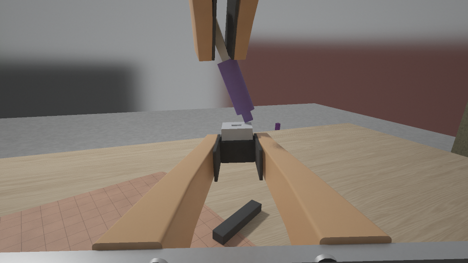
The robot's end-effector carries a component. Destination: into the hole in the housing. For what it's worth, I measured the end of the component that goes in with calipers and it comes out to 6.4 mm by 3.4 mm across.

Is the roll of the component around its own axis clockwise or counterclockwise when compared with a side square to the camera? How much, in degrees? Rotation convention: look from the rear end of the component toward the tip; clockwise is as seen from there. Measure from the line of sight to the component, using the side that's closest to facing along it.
Unclear from this view: probably between 20 degrees clockwise and 32 degrees counterclockwise. A closer look or another angle would help.

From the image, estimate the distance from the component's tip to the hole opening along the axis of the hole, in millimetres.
1.2 mm

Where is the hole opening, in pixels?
(236, 125)

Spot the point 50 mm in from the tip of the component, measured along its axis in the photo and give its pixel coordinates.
(223, 51)

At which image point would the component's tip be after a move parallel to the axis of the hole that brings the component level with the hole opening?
(249, 122)

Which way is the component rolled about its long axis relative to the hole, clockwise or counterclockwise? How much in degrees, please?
Can't tell exactly from this view: somewhere between 42 degrees clockwise and 10 degrees counterclockwise. I'd look again from closer, or from another side.

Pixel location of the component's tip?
(249, 120)

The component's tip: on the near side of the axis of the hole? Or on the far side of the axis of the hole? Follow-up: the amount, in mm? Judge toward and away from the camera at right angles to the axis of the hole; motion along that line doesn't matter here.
Hard to tell from this view: somewhere between 3.0 mm to the far side and 14.0 mm to the far side. A closer look or another angle would help.

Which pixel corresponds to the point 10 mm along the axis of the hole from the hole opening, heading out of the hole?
(236, 110)

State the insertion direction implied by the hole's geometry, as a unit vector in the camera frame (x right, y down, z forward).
[0.03, 0.96, 0.29]

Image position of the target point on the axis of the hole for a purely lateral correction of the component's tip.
(236, 123)

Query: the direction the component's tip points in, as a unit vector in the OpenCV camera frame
[0.36, 0.89, 0.28]

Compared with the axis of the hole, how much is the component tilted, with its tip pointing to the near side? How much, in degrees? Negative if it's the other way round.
-1

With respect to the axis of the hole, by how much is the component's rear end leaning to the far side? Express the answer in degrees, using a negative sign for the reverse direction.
-1

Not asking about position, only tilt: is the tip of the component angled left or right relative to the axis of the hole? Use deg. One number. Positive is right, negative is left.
+19

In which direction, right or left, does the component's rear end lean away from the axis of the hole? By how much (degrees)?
left, 19 degrees

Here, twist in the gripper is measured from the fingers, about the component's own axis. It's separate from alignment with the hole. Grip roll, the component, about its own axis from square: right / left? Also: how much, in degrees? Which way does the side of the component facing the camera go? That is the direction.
Hard to tell from this view: somewhere between 32 degrees left and 21 degrees right. A closer look or another angle would help.

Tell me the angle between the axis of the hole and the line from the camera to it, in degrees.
75 degrees
